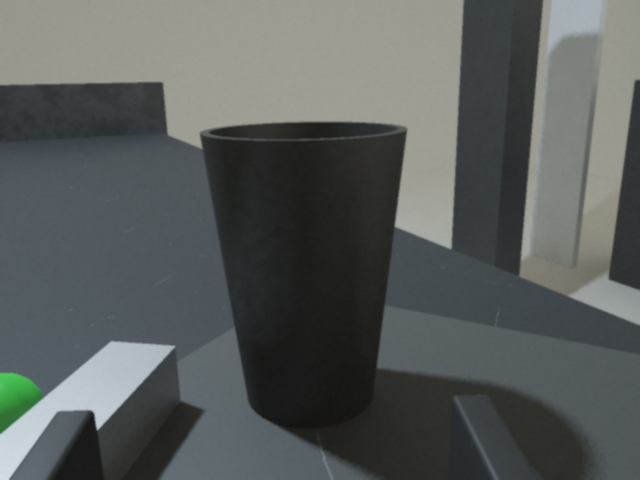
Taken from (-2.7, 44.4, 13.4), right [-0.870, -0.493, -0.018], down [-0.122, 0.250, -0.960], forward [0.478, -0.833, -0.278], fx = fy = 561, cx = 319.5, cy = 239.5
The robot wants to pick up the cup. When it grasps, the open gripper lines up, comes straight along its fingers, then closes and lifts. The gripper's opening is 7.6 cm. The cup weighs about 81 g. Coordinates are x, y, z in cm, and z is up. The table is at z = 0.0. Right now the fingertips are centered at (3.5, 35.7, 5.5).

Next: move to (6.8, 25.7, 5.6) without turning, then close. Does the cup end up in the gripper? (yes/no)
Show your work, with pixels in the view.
Open fingertips: (251, 283) and (442, 277)
Their height above the table: 5.6 cm
Way in: a finger hits the cup at (245, 268).
Answer: no

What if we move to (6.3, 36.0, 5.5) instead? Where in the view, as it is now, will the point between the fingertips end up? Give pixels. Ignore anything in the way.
(173, 420)

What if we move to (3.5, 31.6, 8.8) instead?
(359, 255)
